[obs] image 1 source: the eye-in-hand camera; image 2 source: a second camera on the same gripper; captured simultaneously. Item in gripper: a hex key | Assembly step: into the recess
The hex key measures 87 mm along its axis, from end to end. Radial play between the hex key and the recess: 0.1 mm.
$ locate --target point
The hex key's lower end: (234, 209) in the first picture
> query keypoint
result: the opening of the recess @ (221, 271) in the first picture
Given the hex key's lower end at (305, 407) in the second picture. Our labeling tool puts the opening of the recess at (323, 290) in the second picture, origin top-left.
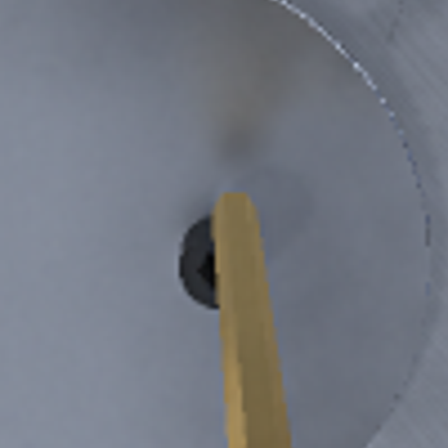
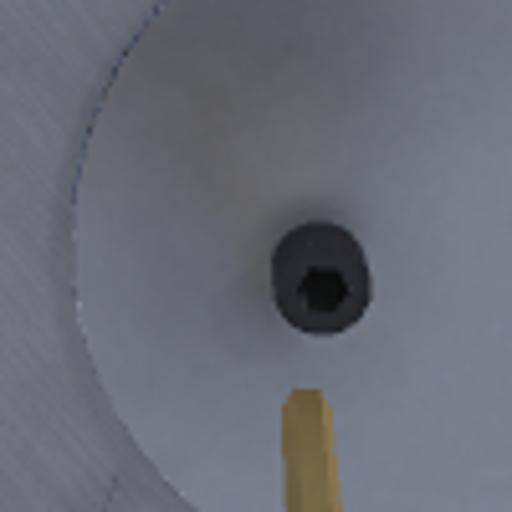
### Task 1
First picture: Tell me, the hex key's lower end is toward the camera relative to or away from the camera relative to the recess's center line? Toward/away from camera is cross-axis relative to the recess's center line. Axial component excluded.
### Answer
Toward
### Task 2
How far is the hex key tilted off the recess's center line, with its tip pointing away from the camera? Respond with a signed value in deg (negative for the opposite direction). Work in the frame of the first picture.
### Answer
0
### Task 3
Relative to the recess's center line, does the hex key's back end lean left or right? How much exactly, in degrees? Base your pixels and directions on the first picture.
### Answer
1° right
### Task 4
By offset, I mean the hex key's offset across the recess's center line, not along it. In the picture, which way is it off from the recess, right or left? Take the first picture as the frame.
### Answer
right
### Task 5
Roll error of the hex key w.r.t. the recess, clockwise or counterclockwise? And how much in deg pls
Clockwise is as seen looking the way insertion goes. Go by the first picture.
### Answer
0°
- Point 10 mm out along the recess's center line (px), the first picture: (221, 298)
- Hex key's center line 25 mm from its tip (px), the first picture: (241, 279)
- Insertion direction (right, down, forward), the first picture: [0.00, -0.43, 0.90]
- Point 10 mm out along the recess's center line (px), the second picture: (330, 325)
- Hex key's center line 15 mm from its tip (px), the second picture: (310, 469)
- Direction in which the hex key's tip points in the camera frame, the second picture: [0.06, -0.39, 0.92]
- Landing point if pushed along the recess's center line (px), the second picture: (301, 379)
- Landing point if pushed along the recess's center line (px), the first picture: (234, 192)
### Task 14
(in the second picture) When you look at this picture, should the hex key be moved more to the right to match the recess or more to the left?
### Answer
right
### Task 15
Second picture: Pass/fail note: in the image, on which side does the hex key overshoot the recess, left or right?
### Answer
Left
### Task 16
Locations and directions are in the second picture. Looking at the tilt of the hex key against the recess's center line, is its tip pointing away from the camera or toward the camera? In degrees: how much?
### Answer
1° away
